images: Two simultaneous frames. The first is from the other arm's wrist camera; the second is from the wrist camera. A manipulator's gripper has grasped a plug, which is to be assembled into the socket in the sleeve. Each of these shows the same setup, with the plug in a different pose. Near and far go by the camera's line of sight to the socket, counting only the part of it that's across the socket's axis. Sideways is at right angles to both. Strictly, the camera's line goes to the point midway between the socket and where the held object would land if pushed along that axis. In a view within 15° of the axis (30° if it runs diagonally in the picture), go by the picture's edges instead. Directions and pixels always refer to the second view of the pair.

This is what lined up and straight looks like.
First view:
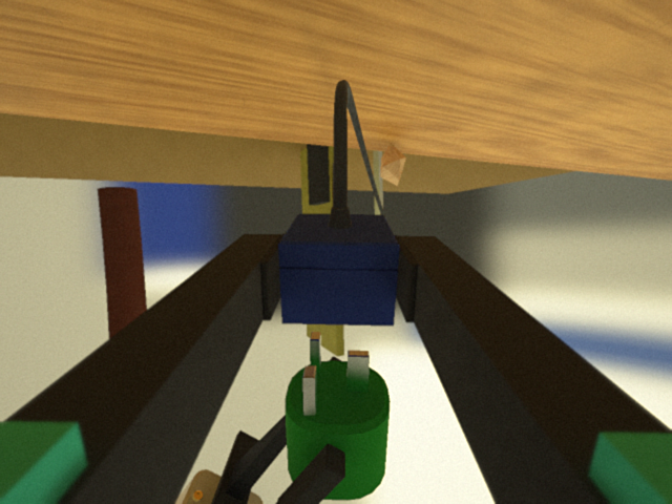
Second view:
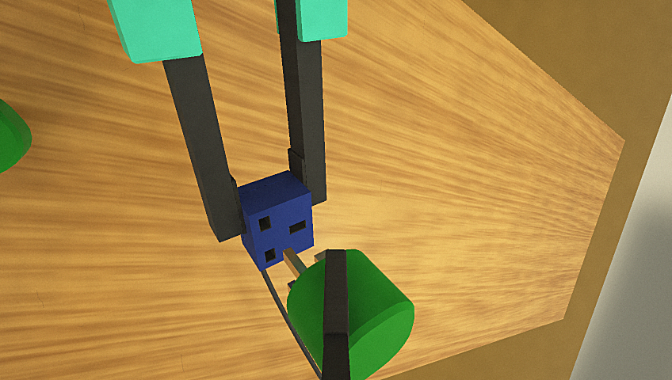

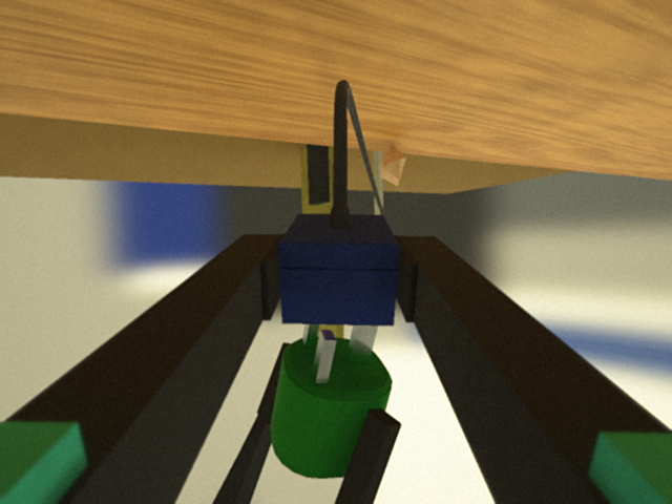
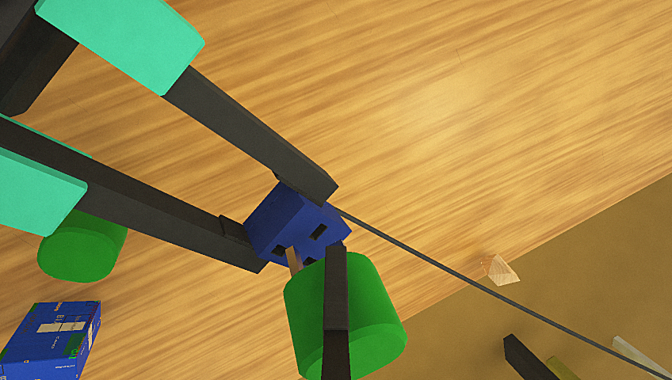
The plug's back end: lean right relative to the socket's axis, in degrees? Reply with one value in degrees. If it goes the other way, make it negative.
-12

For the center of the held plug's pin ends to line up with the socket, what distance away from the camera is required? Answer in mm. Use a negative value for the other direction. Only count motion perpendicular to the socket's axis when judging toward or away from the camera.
1.0

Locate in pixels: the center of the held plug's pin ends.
(321, 251)

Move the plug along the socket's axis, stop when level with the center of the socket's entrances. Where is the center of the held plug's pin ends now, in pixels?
(312, 238)

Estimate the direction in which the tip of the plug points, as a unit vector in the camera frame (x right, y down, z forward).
[-0.29, -0.64, 0.72]
